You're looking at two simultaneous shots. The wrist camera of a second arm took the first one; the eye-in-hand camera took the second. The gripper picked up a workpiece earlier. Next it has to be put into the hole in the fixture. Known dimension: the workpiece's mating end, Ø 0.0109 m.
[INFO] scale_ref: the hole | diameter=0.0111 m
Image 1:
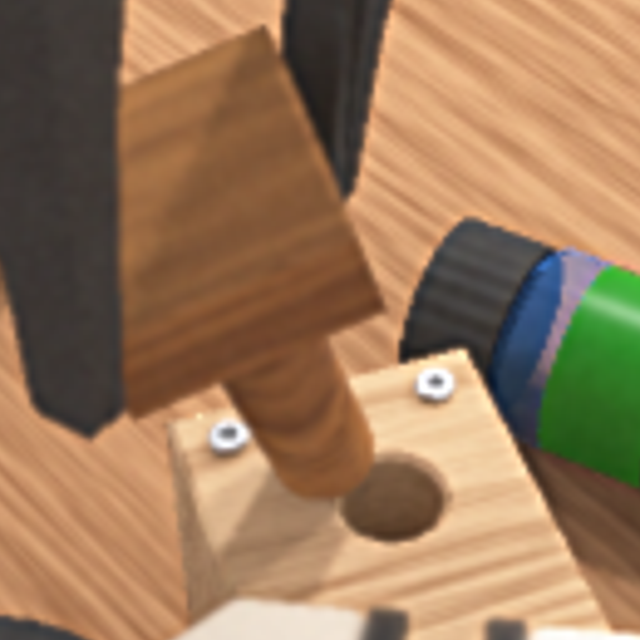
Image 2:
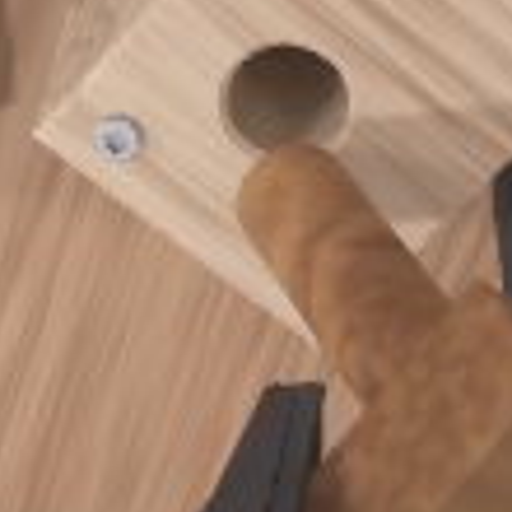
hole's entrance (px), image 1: [390, 496]
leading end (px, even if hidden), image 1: [326, 457]
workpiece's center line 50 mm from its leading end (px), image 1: [197, 218]
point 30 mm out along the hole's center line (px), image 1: [394, 284]
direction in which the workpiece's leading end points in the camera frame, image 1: [0.11, 0.37, 0.92]
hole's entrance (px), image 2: [287, 105]
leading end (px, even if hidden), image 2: [286, 190]
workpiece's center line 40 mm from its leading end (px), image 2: [461, 426]
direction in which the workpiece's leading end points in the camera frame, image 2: [-0.40, -0.55, 0.73]
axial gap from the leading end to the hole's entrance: 1.6 mm
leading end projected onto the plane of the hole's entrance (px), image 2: [286, 182]
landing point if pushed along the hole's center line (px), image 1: [326, 467]
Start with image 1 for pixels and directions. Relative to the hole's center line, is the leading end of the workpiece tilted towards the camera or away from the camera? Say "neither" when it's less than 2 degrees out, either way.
away
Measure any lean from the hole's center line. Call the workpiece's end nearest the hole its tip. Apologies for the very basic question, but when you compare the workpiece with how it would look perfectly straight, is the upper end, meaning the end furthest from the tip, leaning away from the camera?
No
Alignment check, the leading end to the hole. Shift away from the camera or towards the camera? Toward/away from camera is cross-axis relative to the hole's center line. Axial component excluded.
towards
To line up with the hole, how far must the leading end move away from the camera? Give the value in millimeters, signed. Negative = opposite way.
-4.1
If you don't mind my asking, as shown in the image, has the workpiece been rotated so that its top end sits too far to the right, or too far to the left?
Its top end sits 11° too far to the left.
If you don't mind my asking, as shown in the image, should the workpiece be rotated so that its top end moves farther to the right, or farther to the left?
Its top end should move 11° farther to the right.
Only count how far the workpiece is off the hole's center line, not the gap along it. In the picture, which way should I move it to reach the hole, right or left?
right
